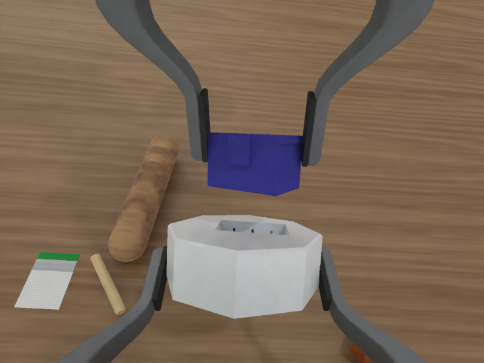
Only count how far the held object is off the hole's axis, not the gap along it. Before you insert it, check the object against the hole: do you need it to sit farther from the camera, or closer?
Farther
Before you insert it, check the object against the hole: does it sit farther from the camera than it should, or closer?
Closer
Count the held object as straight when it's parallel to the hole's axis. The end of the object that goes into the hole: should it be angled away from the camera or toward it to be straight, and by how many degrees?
Toward the camera, 4°
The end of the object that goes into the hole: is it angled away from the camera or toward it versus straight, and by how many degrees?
Away from the camera, 4°
